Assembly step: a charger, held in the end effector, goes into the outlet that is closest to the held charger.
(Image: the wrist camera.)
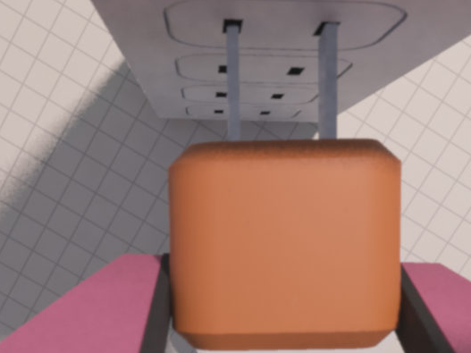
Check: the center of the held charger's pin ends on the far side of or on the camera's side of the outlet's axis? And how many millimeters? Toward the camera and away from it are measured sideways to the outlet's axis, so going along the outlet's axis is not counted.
Camera's side, 1.2 mm
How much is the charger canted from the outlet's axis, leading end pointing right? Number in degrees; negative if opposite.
-3
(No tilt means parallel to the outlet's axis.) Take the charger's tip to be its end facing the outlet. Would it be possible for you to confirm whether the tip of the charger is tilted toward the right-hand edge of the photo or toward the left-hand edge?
It is tilted toward the left-hand edge.
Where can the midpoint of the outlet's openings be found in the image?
(279, 28)
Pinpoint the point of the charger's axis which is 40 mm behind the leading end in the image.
(282, 327)
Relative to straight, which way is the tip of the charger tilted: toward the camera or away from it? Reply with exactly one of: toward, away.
away
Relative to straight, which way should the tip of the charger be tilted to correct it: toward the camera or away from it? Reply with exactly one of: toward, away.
toward
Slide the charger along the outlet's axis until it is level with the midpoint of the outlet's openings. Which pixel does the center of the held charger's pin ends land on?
(280, 25)
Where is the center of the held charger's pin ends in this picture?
(279, 31)
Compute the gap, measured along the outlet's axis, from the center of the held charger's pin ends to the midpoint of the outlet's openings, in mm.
0.7 mm
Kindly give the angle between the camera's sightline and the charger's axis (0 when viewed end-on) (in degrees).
72°
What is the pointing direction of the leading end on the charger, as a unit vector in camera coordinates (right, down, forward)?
[-0.02, -0.99, -0.11]
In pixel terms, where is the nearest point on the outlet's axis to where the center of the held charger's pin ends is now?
(278, 33)
